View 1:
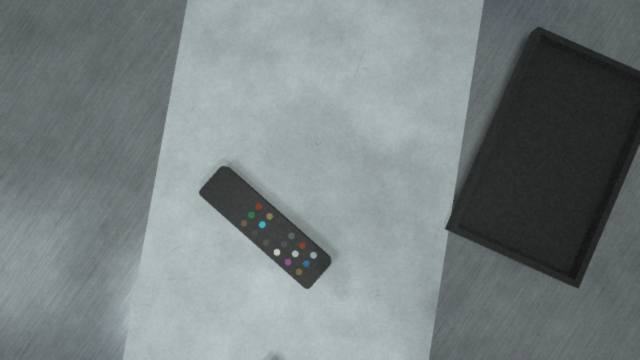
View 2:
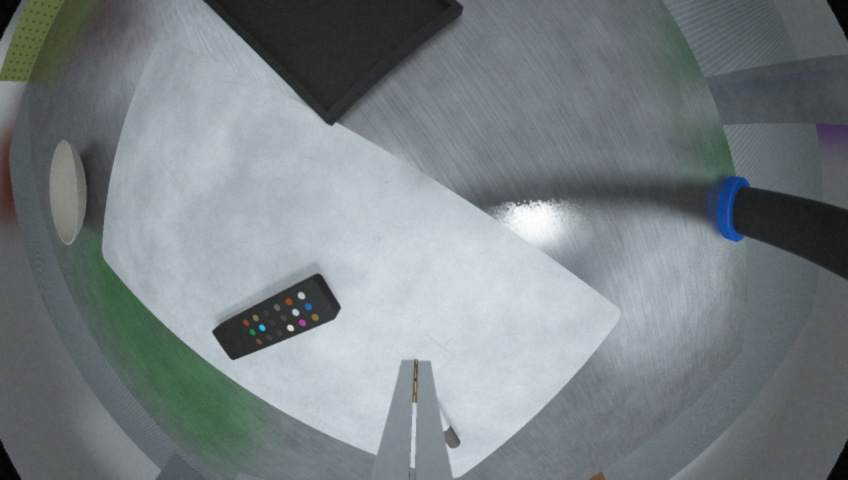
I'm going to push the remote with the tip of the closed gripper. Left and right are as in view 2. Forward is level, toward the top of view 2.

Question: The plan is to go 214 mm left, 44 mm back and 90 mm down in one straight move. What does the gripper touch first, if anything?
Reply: Nothing
